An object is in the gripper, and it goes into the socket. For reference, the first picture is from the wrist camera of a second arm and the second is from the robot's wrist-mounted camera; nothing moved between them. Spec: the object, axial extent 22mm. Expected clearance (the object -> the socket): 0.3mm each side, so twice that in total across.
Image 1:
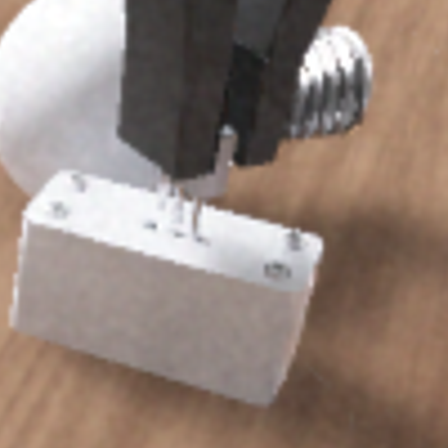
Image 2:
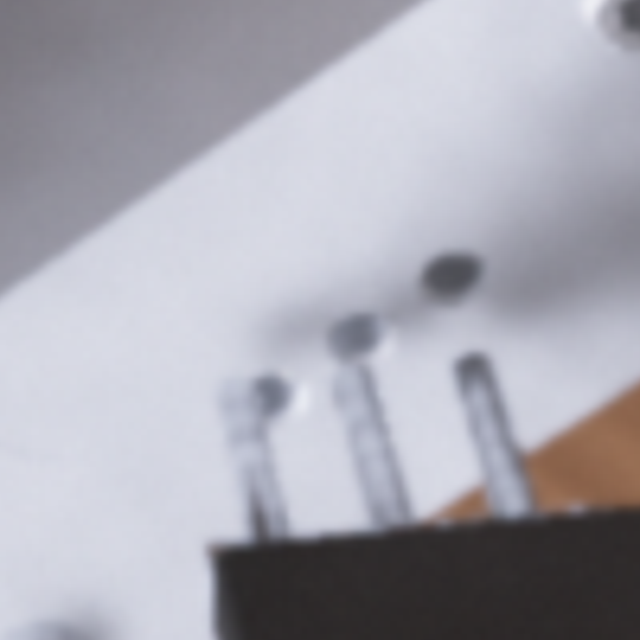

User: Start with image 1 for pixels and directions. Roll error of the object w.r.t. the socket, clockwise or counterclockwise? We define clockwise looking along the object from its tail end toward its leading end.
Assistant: clockwise
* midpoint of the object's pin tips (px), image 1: [176, 221]
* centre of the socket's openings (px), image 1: [177, 232]
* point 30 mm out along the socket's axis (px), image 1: [206, 89]
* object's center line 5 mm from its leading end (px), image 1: [180, 199]
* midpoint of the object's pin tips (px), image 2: [354, 380]
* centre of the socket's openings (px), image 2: [361, 340]
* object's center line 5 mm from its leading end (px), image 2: [381, 479]
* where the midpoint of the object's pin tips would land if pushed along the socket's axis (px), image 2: [343, 343]
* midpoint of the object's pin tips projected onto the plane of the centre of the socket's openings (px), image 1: [174, 230]
